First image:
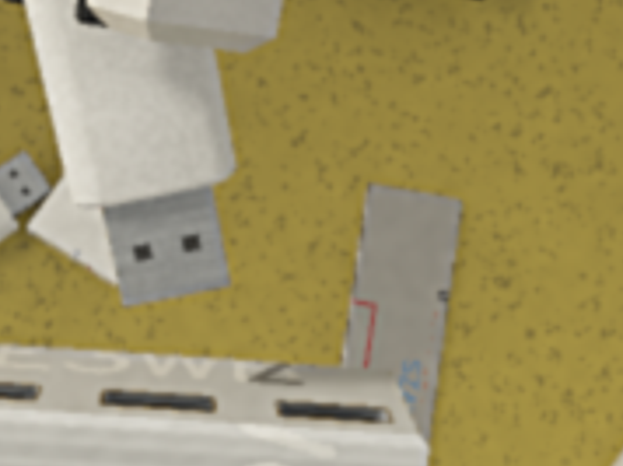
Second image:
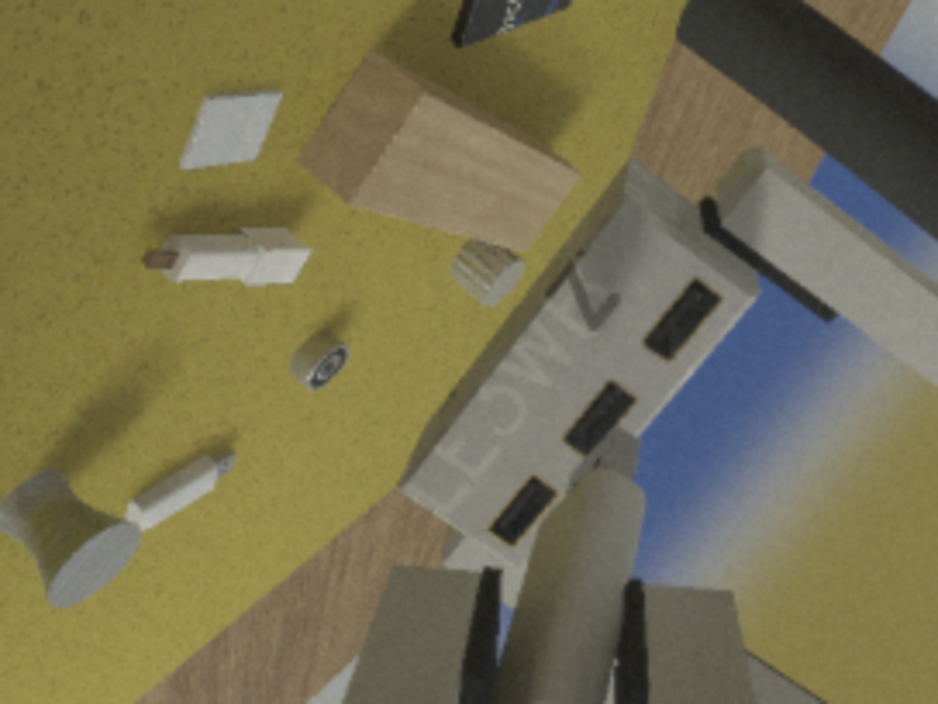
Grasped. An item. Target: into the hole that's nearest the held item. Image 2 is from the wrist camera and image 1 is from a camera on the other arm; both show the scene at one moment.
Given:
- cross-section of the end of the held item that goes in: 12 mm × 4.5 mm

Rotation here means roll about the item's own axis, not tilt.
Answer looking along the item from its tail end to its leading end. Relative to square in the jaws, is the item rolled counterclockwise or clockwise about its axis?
clockwise

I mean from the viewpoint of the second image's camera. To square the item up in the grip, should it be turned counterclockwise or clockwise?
counterclockwise

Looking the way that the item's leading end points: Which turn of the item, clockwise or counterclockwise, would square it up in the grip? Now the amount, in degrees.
counterclockwise, 30 degrees
